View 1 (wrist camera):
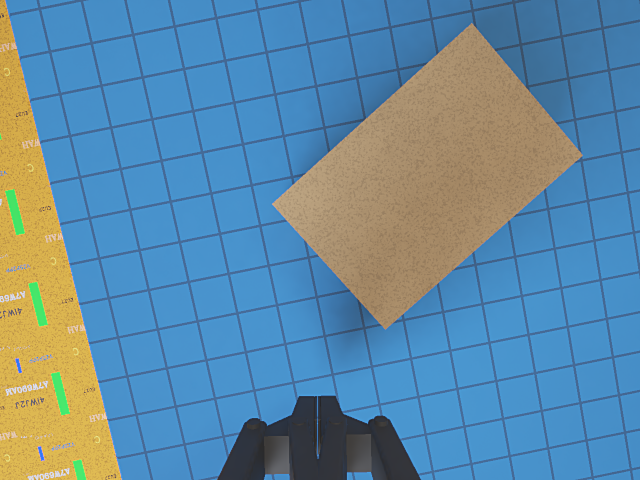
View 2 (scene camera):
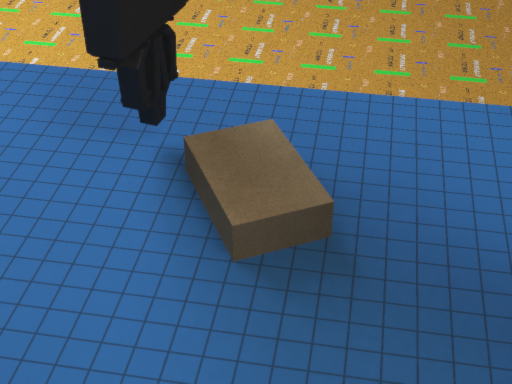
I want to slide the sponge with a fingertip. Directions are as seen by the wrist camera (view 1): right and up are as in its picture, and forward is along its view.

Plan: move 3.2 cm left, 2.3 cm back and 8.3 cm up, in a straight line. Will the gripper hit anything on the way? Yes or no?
No

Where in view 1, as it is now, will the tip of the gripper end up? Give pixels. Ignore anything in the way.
(223, 195)

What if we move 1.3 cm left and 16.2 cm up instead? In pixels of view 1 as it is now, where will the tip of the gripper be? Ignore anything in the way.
(285, 3)

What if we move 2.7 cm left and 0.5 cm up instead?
(248, 398)

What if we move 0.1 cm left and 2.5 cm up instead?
(314, 347)
